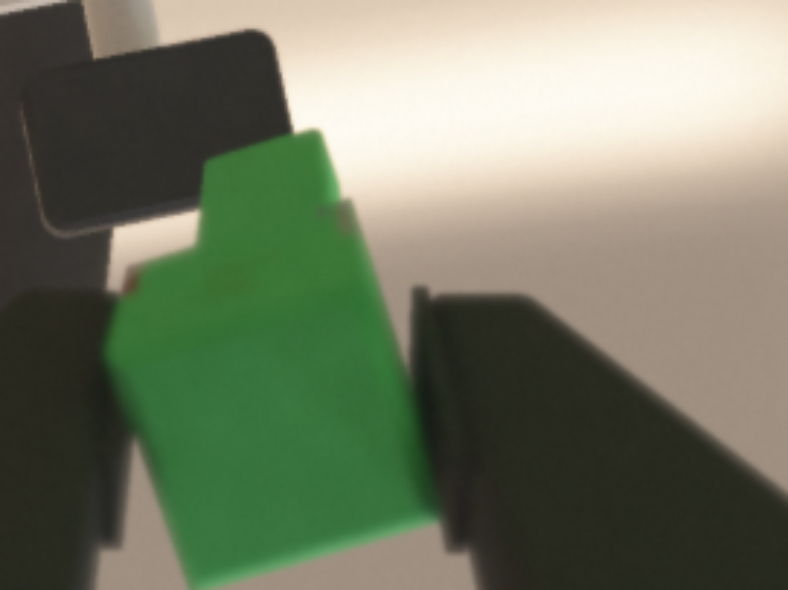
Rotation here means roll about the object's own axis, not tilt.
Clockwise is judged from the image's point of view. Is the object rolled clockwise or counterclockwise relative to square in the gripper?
Counterclockwise
